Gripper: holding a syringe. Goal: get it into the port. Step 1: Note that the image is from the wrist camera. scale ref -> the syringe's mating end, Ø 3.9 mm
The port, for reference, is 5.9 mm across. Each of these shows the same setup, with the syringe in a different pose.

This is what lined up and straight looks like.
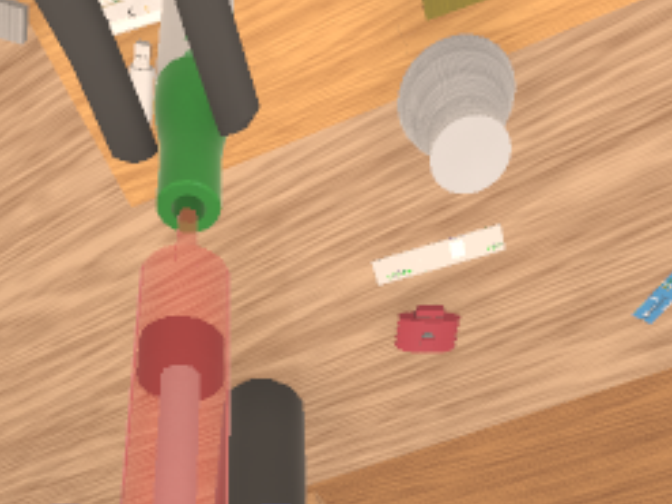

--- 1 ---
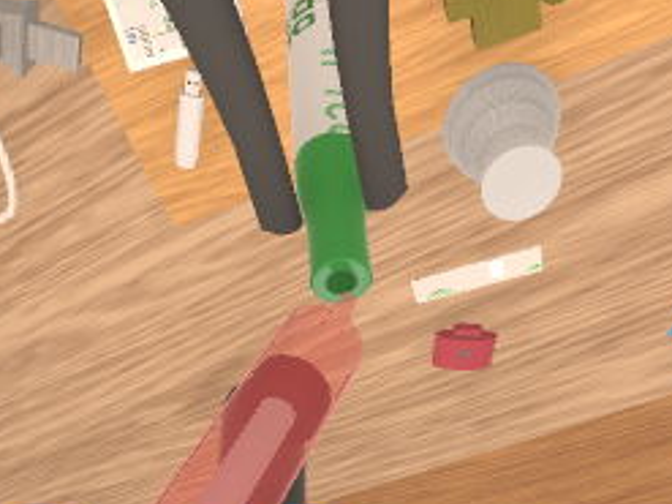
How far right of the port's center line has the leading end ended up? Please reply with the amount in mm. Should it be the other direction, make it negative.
+1.1

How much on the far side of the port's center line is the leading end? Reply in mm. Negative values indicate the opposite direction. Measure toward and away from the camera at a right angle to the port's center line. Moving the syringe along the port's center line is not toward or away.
+2.0

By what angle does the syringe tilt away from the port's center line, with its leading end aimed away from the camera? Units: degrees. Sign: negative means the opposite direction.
+18
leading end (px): (349, 299)
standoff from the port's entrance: 2.4 mm

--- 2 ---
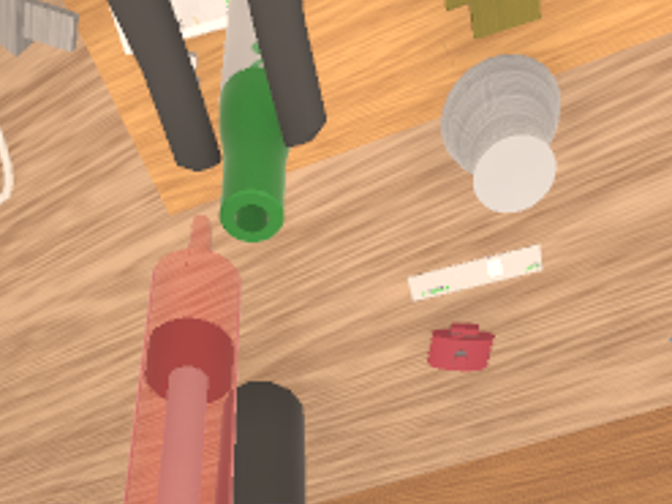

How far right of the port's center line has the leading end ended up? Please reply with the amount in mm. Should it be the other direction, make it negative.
-8.4

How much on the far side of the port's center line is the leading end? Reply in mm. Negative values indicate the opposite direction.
+1.1

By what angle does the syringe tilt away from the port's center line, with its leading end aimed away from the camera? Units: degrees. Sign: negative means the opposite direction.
+1
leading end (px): (201, 221)
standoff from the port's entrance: 0.7 mm

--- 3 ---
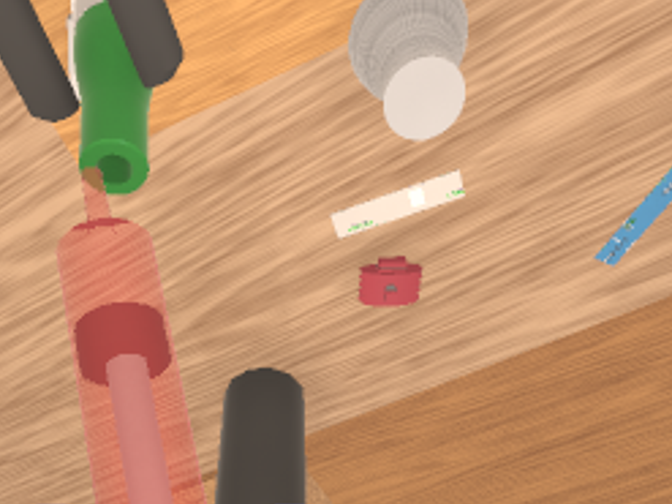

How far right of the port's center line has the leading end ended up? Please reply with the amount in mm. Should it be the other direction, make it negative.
-3.5

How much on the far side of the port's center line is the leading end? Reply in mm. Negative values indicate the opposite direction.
-1.2

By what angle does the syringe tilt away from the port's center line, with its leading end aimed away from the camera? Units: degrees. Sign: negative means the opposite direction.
-6
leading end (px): (91, 174)
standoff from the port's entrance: 2.8 mm

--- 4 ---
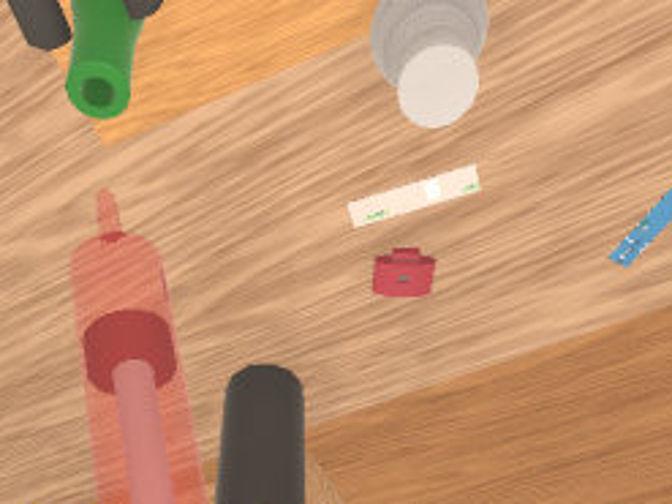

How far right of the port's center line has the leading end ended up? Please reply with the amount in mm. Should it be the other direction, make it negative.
+3.2

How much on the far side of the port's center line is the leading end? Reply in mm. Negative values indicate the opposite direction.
+1.1
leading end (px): (105, 197)
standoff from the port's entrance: 23.1 mm

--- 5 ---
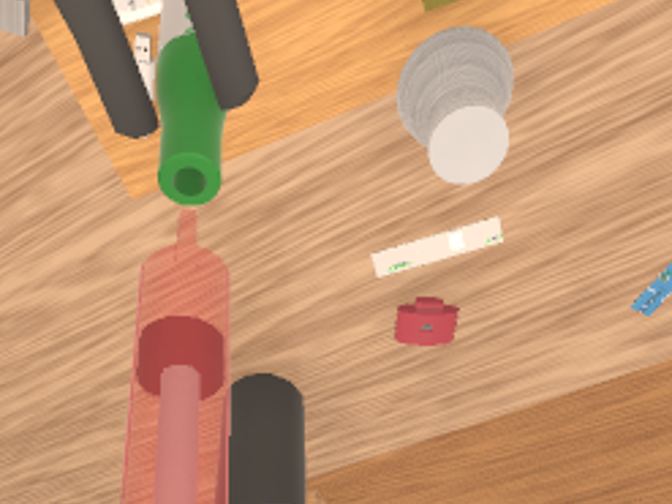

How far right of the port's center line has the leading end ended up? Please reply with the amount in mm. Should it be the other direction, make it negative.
0.0

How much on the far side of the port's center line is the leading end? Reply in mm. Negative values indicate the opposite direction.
+0.4

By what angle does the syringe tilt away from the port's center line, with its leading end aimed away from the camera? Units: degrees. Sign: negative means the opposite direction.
0
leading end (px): (188, 216)
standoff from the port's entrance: 8.1 mm

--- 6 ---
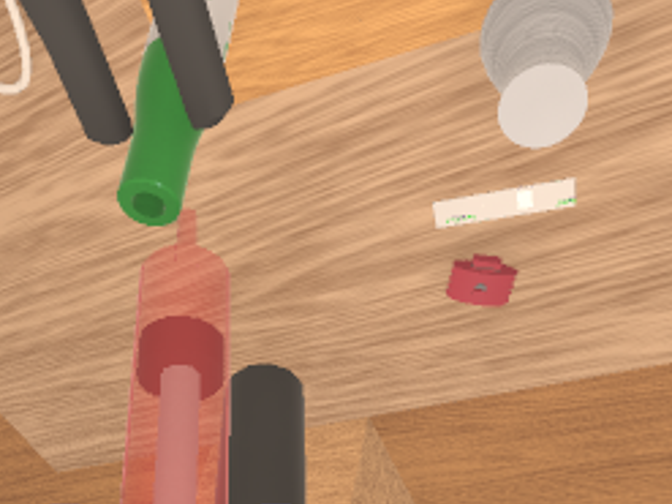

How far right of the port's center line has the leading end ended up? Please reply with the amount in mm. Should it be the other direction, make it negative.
+6.9

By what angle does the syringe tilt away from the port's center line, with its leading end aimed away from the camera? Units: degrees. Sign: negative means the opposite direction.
+9
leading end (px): (188, 216)
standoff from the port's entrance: 1.1 mm
